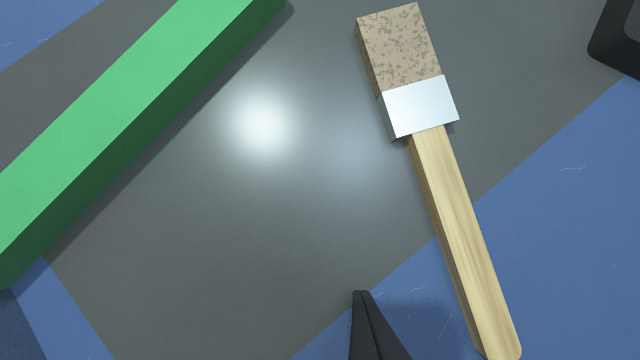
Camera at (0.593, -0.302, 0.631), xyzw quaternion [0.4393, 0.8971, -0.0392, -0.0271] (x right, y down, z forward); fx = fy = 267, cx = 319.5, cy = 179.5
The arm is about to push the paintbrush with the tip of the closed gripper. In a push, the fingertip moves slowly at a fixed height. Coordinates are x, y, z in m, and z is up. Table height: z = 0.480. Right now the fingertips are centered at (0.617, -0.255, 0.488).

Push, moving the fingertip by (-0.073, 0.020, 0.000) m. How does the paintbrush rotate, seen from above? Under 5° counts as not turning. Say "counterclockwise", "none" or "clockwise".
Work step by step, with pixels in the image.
The push goes from (360, 296) to (471, 207).
In the image, it goes mostly right.
The center of mass is at (429, 150).
The push's line passes below the center of mass.
Pushing right, below the center of mass, turns it counterclockwise.
Answer: counterclockwise
